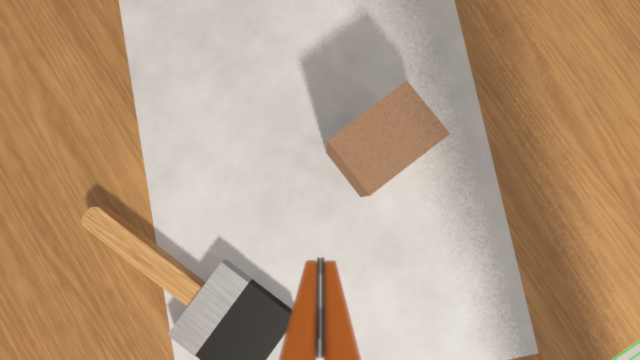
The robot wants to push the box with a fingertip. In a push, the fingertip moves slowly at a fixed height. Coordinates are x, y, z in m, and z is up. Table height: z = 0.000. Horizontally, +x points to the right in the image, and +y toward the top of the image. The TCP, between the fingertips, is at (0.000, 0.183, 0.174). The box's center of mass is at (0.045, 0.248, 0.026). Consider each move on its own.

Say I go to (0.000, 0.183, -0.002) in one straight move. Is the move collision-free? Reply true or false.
false

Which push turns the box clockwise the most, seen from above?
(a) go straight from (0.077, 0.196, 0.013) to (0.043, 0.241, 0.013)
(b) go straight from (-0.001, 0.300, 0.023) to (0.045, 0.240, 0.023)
(a)

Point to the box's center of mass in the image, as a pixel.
(381, 144)

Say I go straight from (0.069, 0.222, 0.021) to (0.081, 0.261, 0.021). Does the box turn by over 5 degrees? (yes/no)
yes

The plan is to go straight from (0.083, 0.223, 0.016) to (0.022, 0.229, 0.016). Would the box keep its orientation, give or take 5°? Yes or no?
No

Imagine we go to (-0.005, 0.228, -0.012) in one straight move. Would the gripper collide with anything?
Yes

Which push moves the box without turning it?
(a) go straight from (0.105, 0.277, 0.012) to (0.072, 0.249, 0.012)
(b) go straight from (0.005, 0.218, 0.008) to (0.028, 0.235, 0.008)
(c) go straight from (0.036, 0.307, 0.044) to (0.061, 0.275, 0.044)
(b)

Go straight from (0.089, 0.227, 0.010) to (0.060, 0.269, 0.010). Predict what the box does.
It slides, and turns counterclockwise by about 45° (seen from above).

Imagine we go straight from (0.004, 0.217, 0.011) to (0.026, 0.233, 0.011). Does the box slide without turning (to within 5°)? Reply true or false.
true

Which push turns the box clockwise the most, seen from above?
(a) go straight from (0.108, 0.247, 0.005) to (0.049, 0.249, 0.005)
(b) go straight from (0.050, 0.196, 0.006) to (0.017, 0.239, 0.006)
(b)
